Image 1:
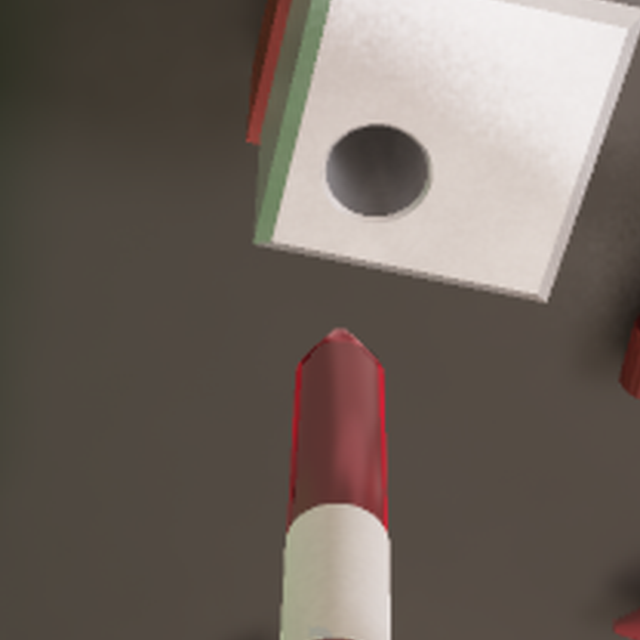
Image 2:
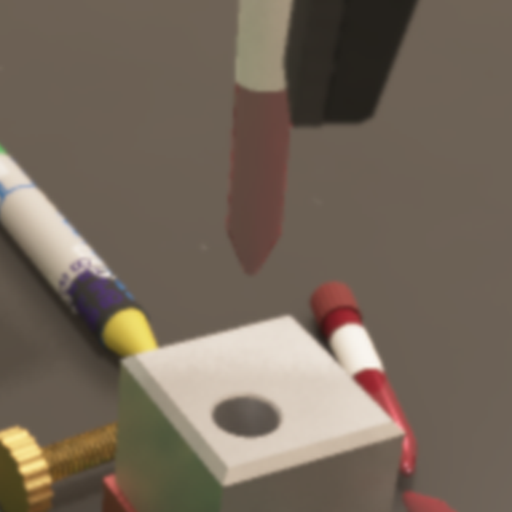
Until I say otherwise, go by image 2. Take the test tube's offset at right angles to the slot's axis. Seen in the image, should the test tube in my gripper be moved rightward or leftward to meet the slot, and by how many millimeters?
Rightward, 1.9 mm
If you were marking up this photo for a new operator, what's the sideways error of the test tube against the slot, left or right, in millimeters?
Left, 1.9 mm
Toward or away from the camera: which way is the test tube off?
Toward the camera
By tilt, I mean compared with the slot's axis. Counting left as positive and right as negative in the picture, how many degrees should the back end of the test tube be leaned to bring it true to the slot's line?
-1.8°
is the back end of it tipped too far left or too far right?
left
